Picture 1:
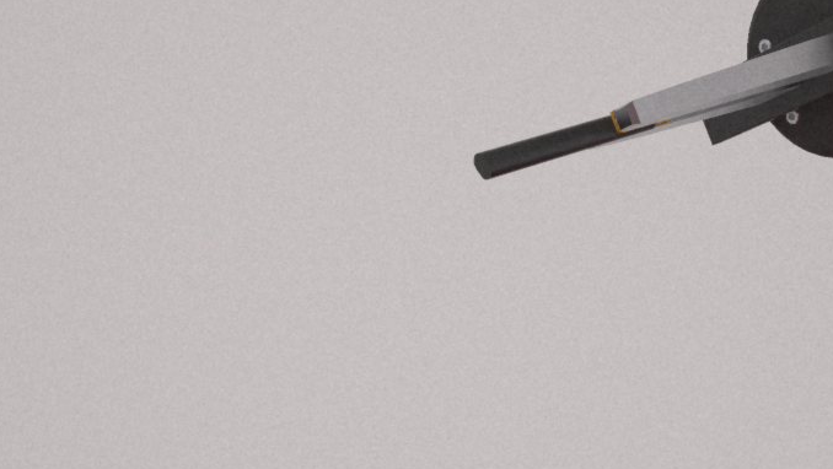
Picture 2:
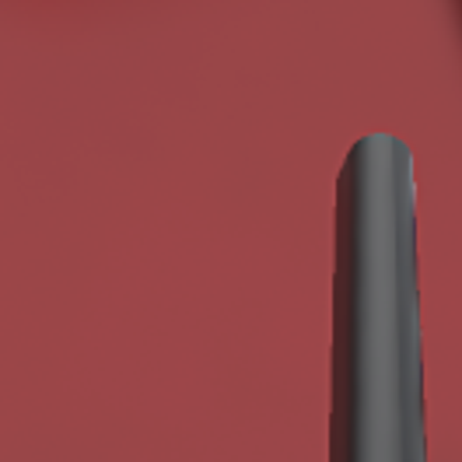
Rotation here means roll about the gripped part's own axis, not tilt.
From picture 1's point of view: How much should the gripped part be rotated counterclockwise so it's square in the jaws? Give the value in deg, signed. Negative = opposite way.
-22
